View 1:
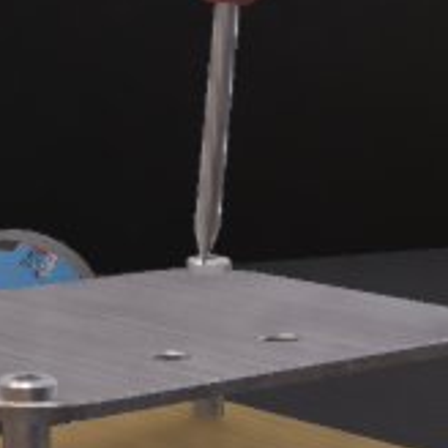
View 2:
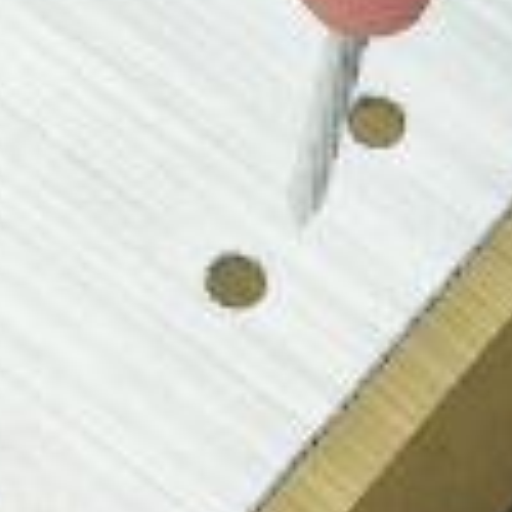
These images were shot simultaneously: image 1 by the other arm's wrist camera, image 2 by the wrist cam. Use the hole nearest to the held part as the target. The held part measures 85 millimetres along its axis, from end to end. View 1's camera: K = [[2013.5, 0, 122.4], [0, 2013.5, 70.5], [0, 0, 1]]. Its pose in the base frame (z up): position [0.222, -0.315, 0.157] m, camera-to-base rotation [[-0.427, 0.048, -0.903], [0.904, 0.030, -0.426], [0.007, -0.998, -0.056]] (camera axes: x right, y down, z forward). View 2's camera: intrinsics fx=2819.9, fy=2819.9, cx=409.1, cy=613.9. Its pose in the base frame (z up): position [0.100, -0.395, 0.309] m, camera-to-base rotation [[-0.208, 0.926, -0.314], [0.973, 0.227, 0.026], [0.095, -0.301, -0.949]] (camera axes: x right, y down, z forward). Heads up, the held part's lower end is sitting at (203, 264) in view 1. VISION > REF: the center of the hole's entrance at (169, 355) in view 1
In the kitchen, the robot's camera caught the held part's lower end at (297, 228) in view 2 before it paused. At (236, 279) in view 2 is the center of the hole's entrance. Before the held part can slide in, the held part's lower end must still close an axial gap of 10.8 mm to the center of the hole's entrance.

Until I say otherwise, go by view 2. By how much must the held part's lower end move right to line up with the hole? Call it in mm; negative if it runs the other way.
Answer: -4.1
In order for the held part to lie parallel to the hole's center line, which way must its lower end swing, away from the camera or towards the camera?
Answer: Away
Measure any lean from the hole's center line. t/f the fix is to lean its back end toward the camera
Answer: true
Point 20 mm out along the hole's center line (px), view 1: (170, 182)
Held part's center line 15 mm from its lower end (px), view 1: (215, 133)
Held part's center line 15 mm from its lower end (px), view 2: (326, 120)
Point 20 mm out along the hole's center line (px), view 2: (247, 160)
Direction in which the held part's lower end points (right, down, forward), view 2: [-0.16, 0.36, 0.92]
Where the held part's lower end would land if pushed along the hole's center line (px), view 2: (289, 289)
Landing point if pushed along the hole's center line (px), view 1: (202, 358)
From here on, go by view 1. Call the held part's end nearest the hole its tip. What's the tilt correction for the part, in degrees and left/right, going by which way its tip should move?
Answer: 5° right
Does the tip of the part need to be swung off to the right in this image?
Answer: Yes.
